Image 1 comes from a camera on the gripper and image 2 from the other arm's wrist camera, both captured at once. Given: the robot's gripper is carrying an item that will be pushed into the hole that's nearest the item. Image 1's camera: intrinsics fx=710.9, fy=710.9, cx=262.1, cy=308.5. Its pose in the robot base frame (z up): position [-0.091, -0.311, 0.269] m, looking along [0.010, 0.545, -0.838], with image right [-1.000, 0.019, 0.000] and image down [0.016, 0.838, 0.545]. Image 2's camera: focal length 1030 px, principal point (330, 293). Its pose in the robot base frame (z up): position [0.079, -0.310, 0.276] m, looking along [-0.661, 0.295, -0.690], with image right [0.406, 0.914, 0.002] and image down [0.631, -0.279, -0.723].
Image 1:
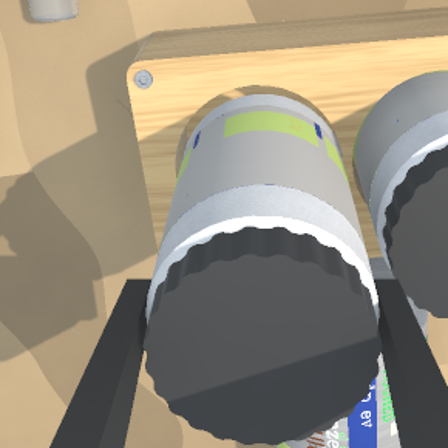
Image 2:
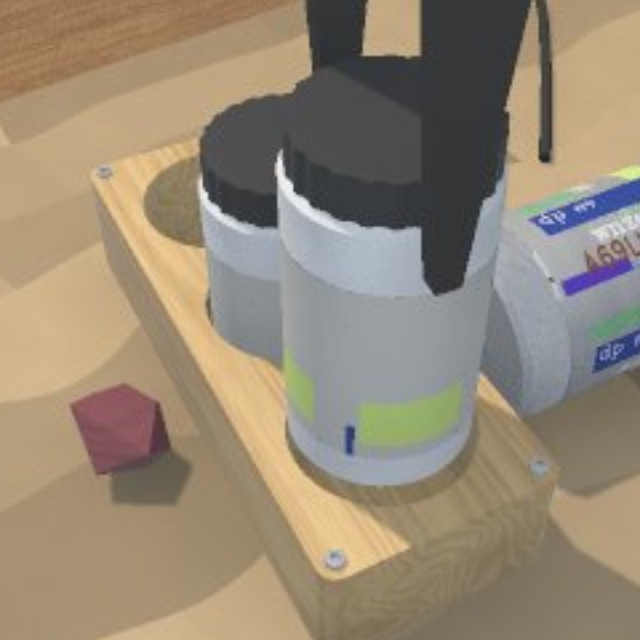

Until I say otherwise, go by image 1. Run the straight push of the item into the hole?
Yes. It's lined up and straight, so guide it straight in.
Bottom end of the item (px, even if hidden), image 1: (262, 172)
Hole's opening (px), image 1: (259, 169)
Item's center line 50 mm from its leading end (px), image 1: (262, 242)
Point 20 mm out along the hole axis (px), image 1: (258, 193)
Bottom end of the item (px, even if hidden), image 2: (378, 414)
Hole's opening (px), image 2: (381, 424)
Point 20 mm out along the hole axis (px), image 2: (384, 379)
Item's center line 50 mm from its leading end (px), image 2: (385, 288)
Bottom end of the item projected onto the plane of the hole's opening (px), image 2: (378, 422)
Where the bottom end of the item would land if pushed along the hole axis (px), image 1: (262, 167)

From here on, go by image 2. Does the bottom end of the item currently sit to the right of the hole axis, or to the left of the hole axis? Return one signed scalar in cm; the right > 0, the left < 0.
-0.11

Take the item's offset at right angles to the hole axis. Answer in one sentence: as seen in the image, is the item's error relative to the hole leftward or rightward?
Its error is leftward.
